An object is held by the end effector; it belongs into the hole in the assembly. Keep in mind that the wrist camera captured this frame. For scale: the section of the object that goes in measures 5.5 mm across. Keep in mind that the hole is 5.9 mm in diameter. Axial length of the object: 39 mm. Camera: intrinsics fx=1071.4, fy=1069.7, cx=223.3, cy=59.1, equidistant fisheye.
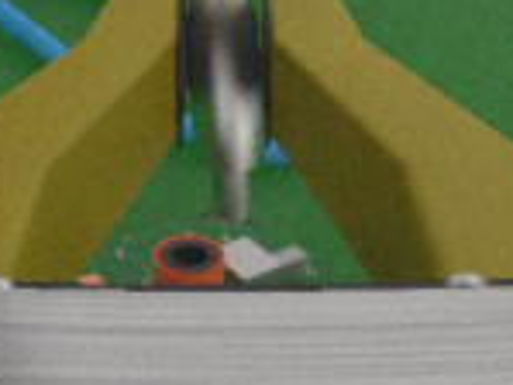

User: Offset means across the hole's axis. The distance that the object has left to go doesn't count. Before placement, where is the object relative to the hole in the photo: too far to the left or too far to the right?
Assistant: It's too far to the right.
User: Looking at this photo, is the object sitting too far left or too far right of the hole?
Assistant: It's sitting too far right.
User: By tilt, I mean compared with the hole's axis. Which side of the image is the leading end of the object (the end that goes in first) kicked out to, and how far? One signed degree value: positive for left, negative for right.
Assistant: -7°
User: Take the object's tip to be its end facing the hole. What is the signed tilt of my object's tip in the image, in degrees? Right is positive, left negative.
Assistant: 7°
